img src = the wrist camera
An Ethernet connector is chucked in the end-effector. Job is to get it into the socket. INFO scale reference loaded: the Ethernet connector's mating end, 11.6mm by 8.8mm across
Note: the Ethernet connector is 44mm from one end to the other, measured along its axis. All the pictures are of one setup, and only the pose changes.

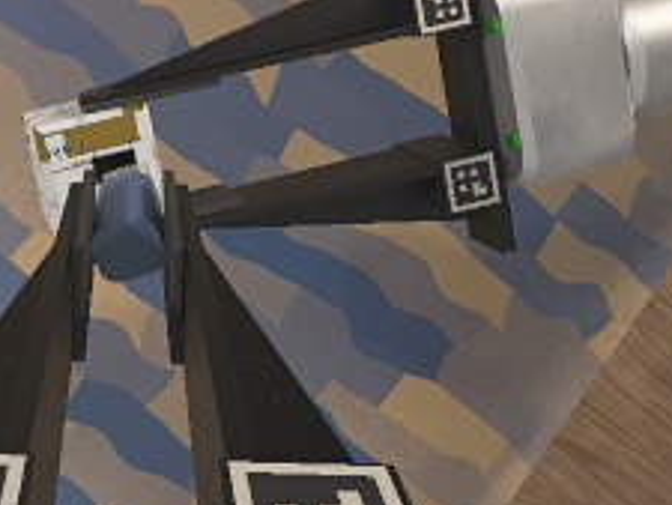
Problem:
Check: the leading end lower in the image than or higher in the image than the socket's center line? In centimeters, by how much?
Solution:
higher, 0.1 cm
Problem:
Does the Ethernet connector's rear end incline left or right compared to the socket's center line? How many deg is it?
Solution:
left, 13.0°
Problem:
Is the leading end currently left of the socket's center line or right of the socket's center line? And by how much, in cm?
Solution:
left, 0.2 cm
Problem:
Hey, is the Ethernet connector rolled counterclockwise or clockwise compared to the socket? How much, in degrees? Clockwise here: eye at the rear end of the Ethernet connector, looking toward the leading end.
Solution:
counterclockwise, 7.2°
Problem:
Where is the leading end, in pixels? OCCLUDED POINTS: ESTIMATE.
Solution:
(128, 178)

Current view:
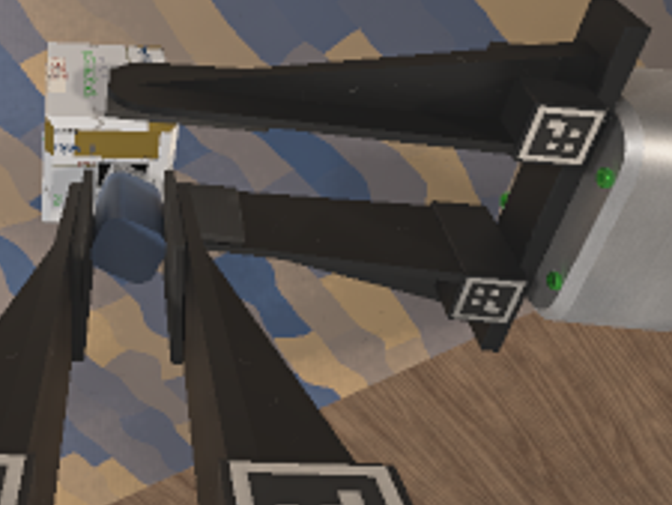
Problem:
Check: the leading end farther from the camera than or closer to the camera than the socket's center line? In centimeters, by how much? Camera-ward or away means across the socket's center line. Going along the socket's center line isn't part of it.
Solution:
0.0 cm
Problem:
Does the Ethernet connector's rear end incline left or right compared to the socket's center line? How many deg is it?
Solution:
left, 2.6°
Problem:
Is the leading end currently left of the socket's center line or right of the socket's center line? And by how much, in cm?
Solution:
right, 0.2 cm
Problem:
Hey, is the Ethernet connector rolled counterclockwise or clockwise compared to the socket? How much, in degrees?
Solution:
clockwise, 19.8°
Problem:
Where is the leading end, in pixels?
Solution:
(129, 178)
